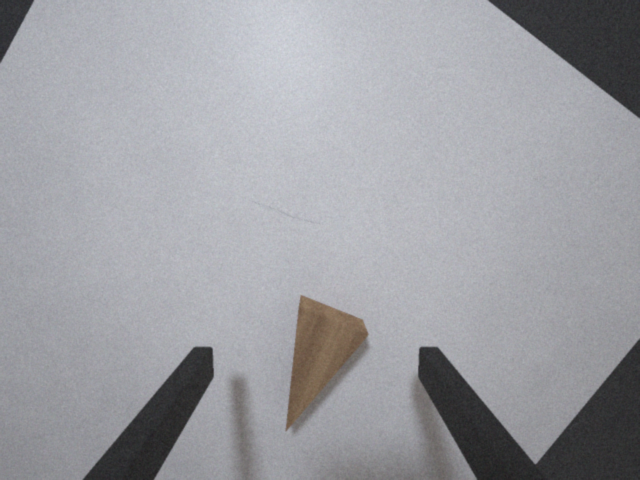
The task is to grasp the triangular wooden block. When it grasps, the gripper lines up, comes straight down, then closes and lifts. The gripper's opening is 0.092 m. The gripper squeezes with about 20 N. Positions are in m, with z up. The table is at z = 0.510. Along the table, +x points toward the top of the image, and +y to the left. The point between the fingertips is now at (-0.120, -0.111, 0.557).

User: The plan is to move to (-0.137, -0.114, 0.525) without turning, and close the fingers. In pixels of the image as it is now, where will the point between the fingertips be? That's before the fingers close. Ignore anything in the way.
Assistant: (321, 361)

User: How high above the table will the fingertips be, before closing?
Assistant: 0.015 m

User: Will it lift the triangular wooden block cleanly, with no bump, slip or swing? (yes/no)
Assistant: yes

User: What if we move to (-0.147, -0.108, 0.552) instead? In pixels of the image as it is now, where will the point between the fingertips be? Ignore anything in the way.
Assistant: (309, 409)

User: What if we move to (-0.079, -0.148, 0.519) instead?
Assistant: (382, 256)
